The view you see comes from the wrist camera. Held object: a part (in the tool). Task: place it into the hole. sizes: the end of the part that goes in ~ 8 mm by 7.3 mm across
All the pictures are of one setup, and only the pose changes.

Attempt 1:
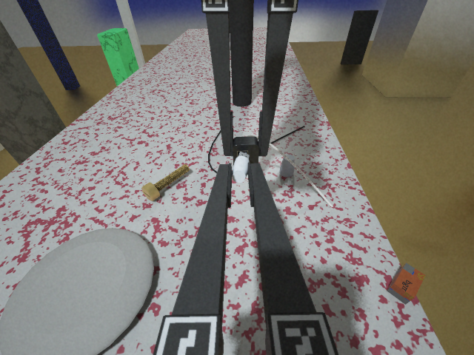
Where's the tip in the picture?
(243,156)

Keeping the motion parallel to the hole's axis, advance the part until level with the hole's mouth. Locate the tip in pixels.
(243,152)

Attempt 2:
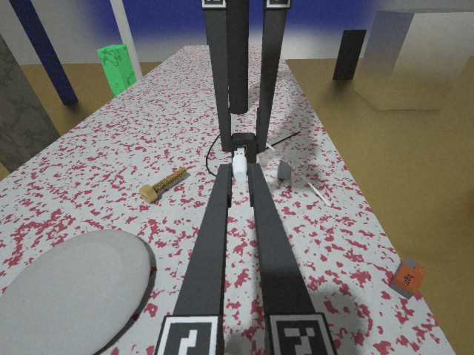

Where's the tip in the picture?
(239,154)

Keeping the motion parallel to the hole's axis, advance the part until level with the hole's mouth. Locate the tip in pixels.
(239,149)

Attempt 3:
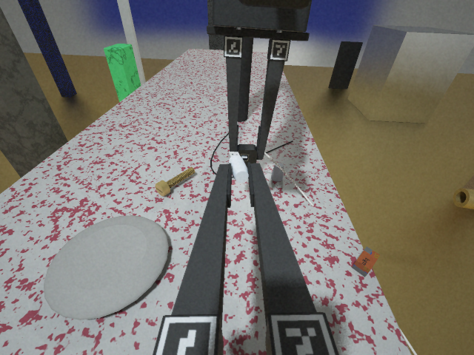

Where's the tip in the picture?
(232,155)

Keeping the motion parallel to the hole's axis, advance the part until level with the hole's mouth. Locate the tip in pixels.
(233,131)

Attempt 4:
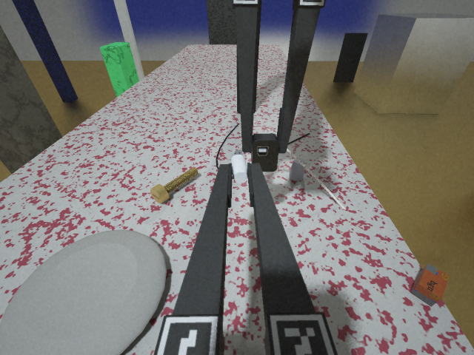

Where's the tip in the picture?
(236,153)

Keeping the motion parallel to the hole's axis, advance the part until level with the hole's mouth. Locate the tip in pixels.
(236,150)
